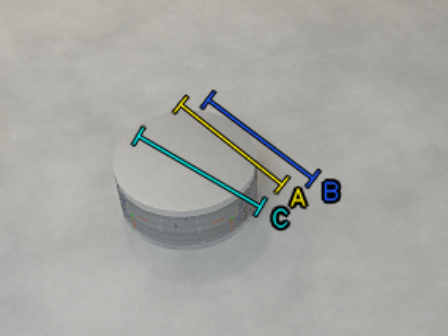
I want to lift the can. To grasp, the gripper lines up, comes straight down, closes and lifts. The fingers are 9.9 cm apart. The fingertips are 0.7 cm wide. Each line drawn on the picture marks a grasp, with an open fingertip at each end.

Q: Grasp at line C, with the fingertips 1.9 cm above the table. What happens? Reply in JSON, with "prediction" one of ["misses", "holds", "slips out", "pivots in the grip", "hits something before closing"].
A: {"prediction": "holds"}
